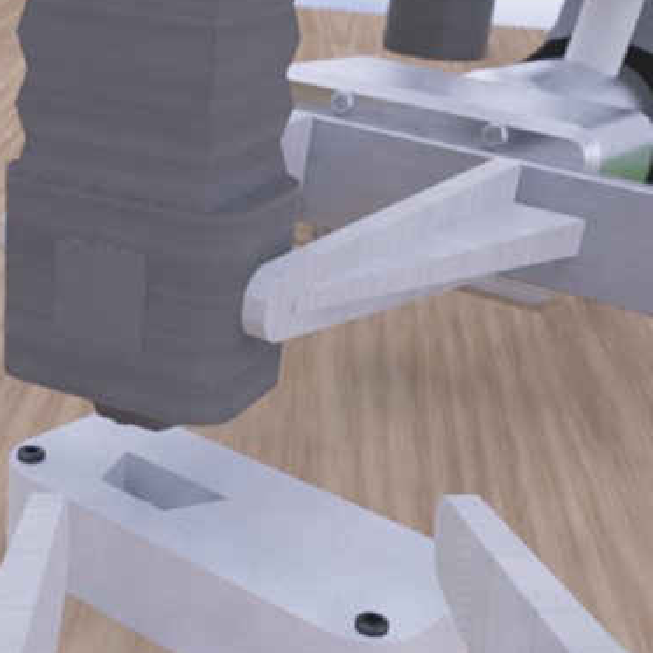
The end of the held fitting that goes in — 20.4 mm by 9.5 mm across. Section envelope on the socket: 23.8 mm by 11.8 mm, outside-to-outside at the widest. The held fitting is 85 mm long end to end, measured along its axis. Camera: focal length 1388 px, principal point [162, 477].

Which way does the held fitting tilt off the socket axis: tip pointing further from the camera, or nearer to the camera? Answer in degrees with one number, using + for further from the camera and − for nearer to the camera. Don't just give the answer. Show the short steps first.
Tip at [139, 416]
50 mm back along its center line: [157, 103]
If it were straight, that would be at [161, 105]
The difference has a component of 1.4 px further from the camera
At about 1.54 px/mm, that's 1.4 / 1.54 = 0.9 mm
Its tail end leans asin(0.9 / 50) = 1° that way, so its tip points nearer to the camera
Final answer: -1
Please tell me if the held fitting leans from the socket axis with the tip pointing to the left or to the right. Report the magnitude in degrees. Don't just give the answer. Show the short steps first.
Tip at [139, 416]
50 mm back along its center line: [157, 103]
If it were straight, that would be at [161, 105]
The difference has a component of 3.4 px to the left
At about 6.87 px/mm, that's 3.4 / 6.87 = 0.5 mm
Its tail end leans asin(0.5 / 50) = 1° that way, so its tip points to the right
Final answer: 1° right
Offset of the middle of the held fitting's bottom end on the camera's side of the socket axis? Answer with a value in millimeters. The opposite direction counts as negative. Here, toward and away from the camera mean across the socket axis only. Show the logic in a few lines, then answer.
Tip at [139, 416], socket at [154, 484]
Gap along the axis ≈ 15.7 mm
Pushed straight in, it lands at [133, 501]
Its miss has a component of 18.2 px nearer to the camera
Scale that way ≈ 2.79 px/mm
Offset = 18.2 / 2.79 = 6.5 mm
Final answer: 6.5
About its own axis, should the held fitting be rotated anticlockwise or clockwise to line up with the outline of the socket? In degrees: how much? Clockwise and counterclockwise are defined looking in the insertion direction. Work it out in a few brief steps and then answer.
Across its tip, its midline runs from [95, 404] to [183, 428]
Matched to the socket, that would run from [102, 400] to [176, 432]
So it's rolled about 13° anticlockwise
Final answer: 13° clockwise
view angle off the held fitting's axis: 66°
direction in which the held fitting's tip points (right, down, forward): [-0.06, 0.89, 0.45]
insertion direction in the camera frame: [-0.07, 0.88, 0.46]
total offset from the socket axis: 7.4 mm
